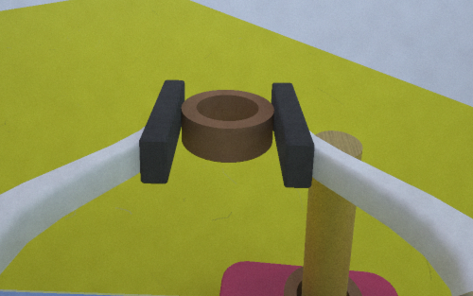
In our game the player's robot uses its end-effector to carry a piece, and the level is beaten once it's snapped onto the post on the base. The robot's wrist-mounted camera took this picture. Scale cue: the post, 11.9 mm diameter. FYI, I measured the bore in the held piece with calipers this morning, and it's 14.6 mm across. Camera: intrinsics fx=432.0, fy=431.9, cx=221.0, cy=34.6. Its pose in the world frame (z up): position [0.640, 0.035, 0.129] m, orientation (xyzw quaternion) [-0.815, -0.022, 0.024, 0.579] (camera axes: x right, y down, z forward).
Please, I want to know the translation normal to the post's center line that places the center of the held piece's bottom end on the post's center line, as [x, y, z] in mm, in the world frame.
[26.2, 1.1, 0.0]
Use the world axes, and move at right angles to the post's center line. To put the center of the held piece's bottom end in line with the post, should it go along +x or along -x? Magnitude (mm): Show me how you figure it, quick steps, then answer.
Move right ≈ 26.0 mm, along [1.00, -0.09, 0.00]
Move farther from the camera ≈ 3.4 mm, along [0.09, 1.00, 0.00]
x: 26.0 × 1.0 + 3.4 × 0.09 = 26.3 mm
=> 26.3 mm +x
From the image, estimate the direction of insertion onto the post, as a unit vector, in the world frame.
[0.00, 0.00, -1.00]
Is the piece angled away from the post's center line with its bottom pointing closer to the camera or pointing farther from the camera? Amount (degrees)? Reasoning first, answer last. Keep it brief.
If it were straight, the piece would be seen about 57° from end-on
It's seen about 62° from end-on
Its tail end leans 62 - 57 = 5° farther from the camera, so its bottom points closer to the camera
=> 5° closer
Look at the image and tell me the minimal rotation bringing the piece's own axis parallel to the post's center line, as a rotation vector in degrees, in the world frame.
[5, -1, 0]
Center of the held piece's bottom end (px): [226, 138]
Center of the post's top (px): [336, 143]
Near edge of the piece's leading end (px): [220, 163]
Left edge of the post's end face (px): [311, 142]
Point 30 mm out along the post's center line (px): [347, 24]
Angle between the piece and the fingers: 90°
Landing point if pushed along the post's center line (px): [227, 143]
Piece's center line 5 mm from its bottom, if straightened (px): [226, 120]
